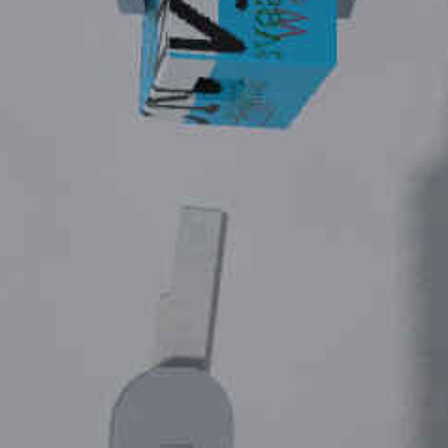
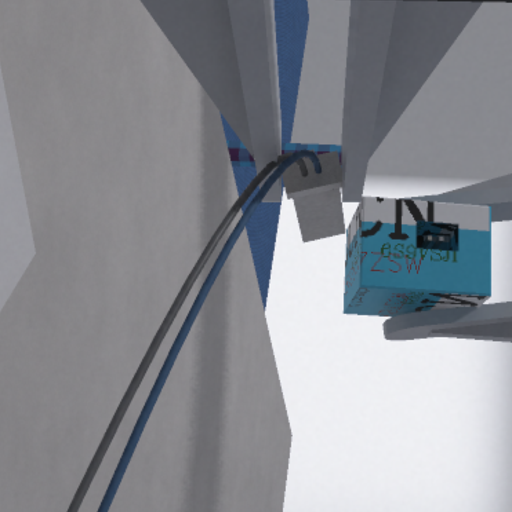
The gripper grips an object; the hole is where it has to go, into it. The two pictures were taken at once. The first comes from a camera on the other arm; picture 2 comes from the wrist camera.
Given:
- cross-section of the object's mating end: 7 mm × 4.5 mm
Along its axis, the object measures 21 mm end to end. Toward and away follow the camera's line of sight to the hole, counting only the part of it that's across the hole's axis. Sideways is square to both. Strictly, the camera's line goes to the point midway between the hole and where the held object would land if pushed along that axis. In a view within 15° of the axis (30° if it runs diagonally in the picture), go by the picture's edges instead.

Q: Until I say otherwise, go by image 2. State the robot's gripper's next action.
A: Swing the object's back end 11 degrees right, pivoting on its leading end. Twist it 15 degrees clockwise, as seen from its back end. Shift the object 17.4 mm right and 11.2 mm away from the camera. Then slide it straight in.
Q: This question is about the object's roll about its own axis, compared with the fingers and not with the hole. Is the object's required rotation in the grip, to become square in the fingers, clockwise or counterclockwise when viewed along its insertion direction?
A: Clockwise
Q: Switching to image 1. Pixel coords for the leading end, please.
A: (205, 209)
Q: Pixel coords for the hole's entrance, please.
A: (217, 89)
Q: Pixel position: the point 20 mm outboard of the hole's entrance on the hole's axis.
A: (213, 290)
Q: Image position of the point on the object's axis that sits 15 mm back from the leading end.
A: (188, 347)
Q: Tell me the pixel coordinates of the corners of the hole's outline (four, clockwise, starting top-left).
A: (198, 77), (249, 80), (235, 101), (187, 98)
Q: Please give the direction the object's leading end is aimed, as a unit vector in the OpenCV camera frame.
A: [0.10, -0.98, 0.19]
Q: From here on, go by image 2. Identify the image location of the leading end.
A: (321, 226)
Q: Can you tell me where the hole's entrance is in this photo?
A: (437, 235)
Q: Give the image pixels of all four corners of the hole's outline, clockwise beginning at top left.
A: (416, 220), (458, 223), (458, 251), (415, 248)
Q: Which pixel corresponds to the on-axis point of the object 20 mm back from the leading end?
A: (312, 175)
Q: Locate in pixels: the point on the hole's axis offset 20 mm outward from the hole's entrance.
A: (464, 199)
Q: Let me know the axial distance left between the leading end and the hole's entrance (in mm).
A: 7.4 mm
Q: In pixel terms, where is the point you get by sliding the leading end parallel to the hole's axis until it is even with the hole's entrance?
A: (316, 239)
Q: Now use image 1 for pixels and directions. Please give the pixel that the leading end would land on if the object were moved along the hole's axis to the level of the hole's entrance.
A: (206, 144)
